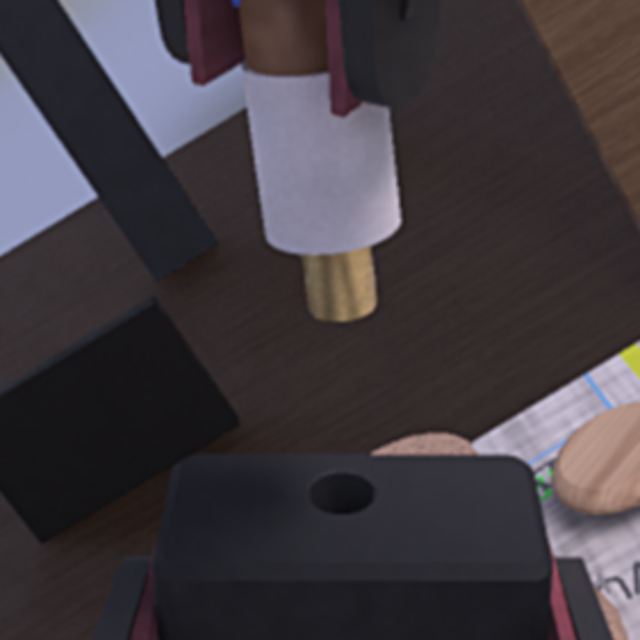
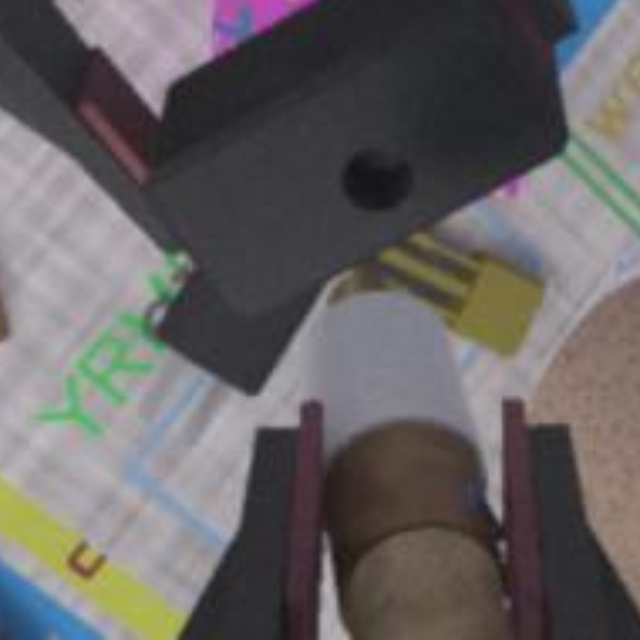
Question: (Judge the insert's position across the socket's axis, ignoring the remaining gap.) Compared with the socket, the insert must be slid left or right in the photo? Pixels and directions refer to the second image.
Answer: Right
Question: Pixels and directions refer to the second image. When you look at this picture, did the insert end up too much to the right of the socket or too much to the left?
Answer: left
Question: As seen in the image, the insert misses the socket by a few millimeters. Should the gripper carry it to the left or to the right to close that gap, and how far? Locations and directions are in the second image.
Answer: To the right, 1.0 mm
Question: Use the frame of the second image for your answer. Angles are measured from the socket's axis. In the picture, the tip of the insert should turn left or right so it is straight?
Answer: right
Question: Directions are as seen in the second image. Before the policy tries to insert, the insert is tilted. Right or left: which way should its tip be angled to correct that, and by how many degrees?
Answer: Right, 7 degrees
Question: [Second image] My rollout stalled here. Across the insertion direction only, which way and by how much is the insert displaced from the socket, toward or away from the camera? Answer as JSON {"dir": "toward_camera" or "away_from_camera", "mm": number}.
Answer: {"dir": "toward_camera", "mm": 1.2}
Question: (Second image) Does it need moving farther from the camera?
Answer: Yes.
